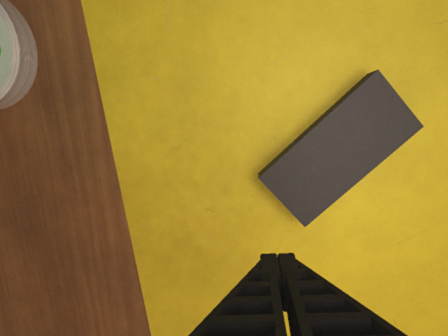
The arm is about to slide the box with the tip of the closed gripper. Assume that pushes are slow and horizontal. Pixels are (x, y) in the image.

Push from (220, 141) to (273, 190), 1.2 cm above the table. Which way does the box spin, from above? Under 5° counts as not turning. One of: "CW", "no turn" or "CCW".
CCW
